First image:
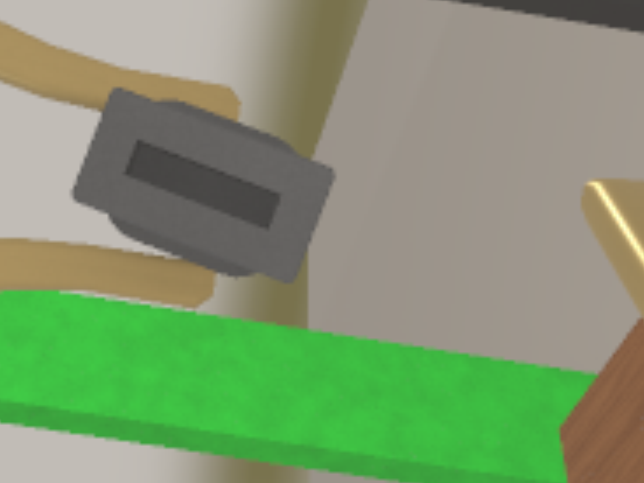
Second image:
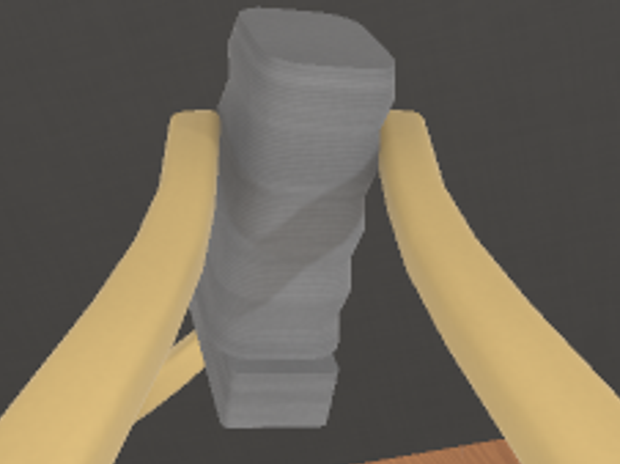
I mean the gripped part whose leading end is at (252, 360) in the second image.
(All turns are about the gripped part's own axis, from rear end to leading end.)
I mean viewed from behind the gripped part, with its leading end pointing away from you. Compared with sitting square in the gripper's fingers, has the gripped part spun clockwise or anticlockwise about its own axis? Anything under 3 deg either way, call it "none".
anticlockwise
